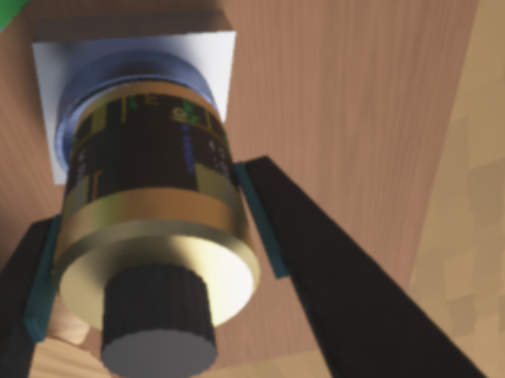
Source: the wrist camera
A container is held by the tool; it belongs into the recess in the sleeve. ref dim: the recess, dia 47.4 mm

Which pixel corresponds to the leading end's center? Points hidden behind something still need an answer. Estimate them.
(149, 136)
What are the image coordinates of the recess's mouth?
(140, 144)
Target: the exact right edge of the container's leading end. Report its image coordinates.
(217, 130)
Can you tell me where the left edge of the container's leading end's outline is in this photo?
(82, 142)
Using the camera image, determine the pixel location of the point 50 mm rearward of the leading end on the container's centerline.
(157, 320)
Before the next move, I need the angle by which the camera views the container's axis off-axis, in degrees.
45 degrees
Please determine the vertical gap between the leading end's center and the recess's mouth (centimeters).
0.4 cm
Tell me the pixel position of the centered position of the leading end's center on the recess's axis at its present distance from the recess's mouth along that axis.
(142, 154)
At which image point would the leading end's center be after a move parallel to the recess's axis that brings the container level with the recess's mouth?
(147, 127)
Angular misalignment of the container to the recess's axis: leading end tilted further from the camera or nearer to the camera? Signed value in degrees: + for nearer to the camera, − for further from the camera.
1
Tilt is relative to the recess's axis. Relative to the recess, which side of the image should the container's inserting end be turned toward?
Left
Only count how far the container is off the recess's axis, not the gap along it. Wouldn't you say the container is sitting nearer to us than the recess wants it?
Yes
